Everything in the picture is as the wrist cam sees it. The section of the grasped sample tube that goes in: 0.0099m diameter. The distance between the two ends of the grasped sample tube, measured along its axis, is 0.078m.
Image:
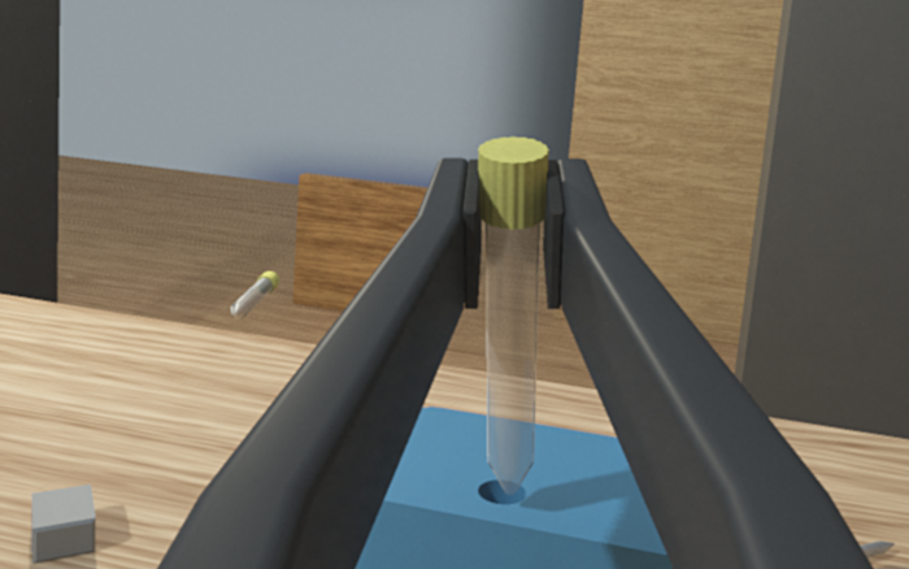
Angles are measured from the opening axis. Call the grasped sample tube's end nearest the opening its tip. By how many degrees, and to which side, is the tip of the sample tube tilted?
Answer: 4° to the right

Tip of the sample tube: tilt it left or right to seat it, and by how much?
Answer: Left by 4°

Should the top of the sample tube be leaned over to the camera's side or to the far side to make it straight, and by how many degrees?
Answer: To the far side, 16 degrees.

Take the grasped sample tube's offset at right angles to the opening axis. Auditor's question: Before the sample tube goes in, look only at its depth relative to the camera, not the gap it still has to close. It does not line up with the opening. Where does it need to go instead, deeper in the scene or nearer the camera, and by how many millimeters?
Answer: Deeper in the scene, 8 mm

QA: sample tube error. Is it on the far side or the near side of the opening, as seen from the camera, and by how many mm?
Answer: Near side, 8 mm

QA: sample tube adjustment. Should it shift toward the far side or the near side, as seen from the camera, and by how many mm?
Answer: Far side, 8 mm

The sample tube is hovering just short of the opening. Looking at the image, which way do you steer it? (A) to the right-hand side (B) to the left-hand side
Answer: B
